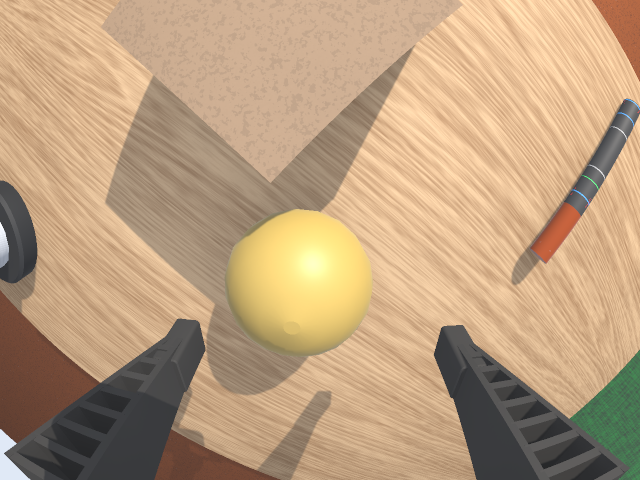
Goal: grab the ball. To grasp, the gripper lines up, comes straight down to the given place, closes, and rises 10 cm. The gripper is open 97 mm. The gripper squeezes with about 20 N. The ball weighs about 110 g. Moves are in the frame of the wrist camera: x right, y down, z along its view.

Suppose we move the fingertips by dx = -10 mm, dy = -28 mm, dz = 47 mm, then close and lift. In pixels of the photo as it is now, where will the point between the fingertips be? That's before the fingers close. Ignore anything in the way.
[301, 264]

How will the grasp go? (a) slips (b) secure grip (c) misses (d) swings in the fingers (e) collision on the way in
b

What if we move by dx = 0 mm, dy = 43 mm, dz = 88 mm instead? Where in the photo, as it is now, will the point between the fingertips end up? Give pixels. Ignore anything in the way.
[319, 361]

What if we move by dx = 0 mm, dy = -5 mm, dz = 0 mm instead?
[319, 331]

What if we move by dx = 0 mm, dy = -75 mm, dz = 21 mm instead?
[319, 166]

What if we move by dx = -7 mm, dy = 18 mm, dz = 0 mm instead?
[303, 382]
